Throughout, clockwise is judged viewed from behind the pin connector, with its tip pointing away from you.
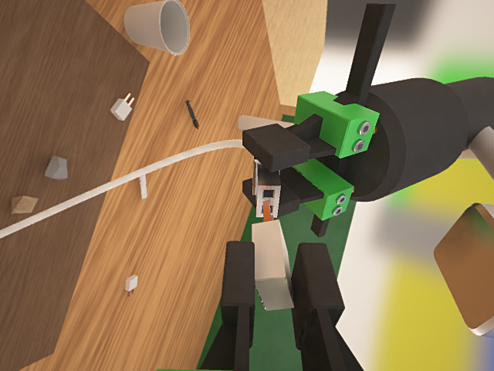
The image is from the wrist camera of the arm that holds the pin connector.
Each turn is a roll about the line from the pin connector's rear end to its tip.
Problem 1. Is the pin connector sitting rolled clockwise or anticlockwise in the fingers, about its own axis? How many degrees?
15.8° anticlockwise
